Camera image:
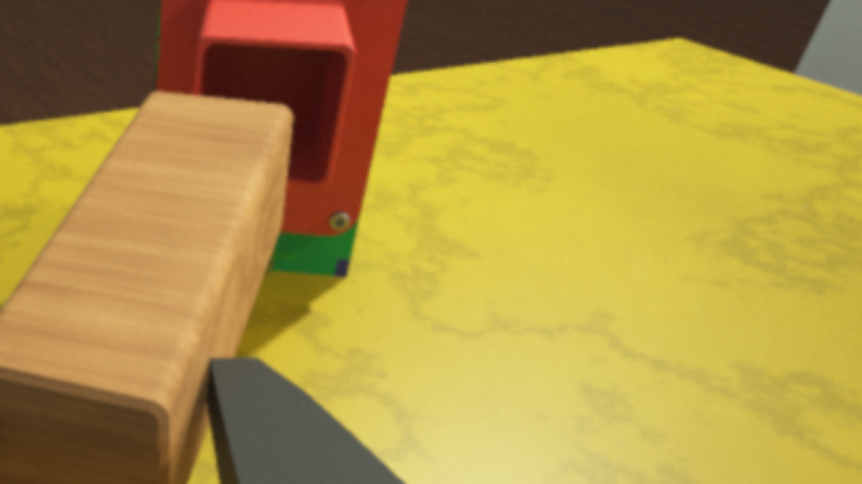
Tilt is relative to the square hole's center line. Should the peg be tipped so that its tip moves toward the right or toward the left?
Its tip should move toward the left.
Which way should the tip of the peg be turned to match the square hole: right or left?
Left
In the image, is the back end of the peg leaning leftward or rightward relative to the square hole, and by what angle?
Leftward, 11°
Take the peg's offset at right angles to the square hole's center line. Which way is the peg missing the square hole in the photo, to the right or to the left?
It's missing it to the left.
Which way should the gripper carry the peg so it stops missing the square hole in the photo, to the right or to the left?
It should carry it to the right.
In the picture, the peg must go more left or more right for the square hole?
More right
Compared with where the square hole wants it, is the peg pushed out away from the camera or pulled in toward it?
Pushed out
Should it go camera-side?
Yes.
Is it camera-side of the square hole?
No.
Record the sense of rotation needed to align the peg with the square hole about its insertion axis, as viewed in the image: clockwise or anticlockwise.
clockwise
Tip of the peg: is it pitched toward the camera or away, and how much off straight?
Toward, 7°
